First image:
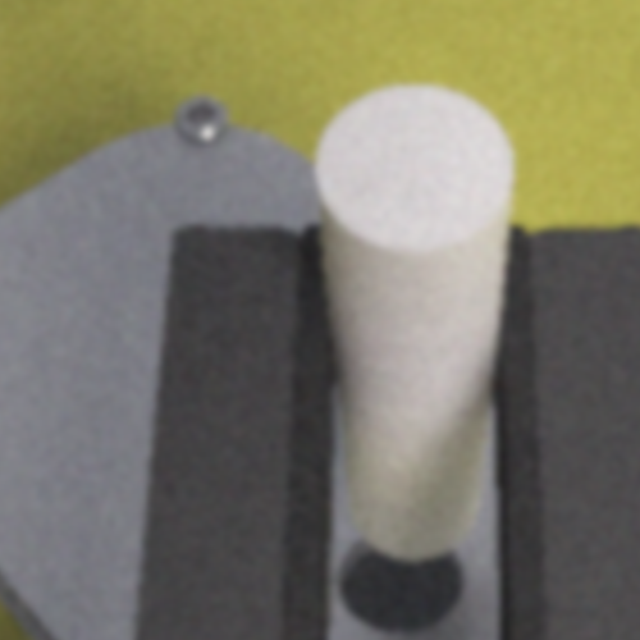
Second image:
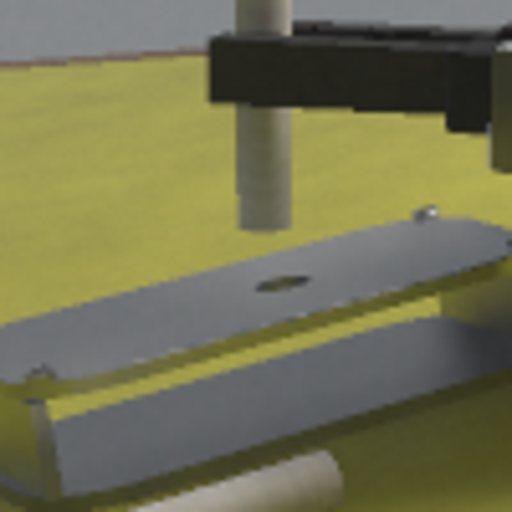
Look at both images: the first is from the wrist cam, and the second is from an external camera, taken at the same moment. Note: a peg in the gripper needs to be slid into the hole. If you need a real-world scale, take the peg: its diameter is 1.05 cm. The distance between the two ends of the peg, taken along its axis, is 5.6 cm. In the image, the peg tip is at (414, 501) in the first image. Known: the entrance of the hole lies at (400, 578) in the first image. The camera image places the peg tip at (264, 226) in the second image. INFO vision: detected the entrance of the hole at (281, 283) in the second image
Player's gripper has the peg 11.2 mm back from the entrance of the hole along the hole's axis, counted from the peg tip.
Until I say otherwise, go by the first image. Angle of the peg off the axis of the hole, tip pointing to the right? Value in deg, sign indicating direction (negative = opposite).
-2
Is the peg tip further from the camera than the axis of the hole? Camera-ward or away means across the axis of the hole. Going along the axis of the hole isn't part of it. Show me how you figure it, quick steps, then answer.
The first image: tip at (414, 501), hole at (400, 578)
The second image: tip at (264, 226), hole at (281, 283)
Let g be the gap along the axis, d the offset away from the first image's camera, and s the offset to the right in the first image
s ≈ 2.2 mm
In the first image it looks 6.4 mm out along the axis: 0.42 g + 0.91 d - 0.02 s = 6.4
In the second image it looks 11.5 mm out along the axis: 0.97 g + 0.05 d + 0.23 s = 11.5
Solving: g = 11.2 mm, d = 1.9 mm
=> yes
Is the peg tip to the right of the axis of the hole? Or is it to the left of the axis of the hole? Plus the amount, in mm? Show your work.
Tip at (414, 501), hole at (400, 578)
Gap along the axis ≈ 11.2 mm
Pushed straight in, it lands at (422, 556)
Its miss has a component of 25.5 px to the right
Scale that way ≈ 11.64 px/mm
Offset = 25.5 / 11.64 = 2.2 mm
=> right, 2.2 mm
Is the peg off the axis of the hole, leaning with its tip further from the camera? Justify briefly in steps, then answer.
If it were straight, the peg would be seen about 28° from end-on
It's seen about 19° from end-on
Its tail end leans 28 - 19 = 9° nearer to the camera, so its tip points further from the camera
=> yes
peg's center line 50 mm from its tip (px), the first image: (414, 216)
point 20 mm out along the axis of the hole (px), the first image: (382, 476)
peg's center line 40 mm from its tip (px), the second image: (262, 23)
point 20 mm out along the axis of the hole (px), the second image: (264, 184)
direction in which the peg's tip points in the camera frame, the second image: [-0.03, 0.99, 0.17]
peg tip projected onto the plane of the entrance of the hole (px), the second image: (274, 281)
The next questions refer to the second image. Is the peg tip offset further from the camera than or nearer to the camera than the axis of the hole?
further
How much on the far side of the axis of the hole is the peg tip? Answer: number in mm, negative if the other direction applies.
+2.6
